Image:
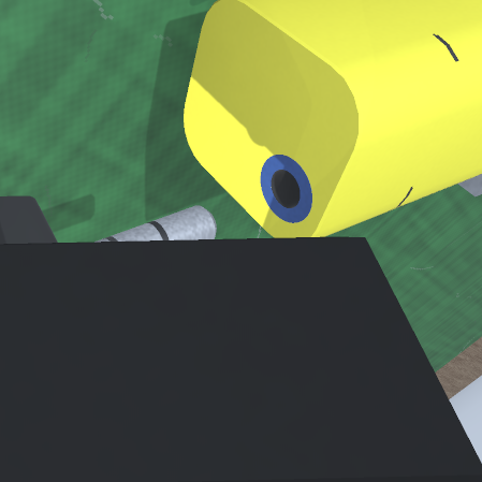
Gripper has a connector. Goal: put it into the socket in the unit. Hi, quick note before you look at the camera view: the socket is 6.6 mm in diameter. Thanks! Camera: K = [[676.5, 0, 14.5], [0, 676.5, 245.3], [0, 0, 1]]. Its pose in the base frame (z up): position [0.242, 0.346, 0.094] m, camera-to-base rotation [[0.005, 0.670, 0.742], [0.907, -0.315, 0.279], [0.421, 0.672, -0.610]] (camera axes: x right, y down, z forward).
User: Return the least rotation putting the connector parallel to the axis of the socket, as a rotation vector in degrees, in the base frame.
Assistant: [0, 0, 0]
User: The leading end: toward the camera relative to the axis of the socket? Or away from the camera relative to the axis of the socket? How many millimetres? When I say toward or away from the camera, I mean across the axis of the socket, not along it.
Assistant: away, 1.1 mm
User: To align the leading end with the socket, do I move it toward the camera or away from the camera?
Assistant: toward
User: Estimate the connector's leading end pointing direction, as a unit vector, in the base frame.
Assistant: [0.00, 1.00, 0.00]
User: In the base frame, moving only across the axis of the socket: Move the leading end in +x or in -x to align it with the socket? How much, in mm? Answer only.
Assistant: -x, 1.3 mm
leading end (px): [207, 222]
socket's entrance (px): [285, 189]
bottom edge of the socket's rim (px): [292, 207]
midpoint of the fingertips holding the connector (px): [13, 265]
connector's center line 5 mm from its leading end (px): [180, 232]
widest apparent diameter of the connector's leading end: 28 px
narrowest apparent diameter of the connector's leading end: 15 px
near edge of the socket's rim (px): [298, 184]
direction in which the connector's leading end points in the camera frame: [0.91, -0.32, 0.28]
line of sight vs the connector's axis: 58°
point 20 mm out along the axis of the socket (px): [181, 227]
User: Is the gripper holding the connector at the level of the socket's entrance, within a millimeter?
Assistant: no
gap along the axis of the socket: 14.8 mm
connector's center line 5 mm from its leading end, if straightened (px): [180, 232]
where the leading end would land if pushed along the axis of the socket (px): [283, 194]
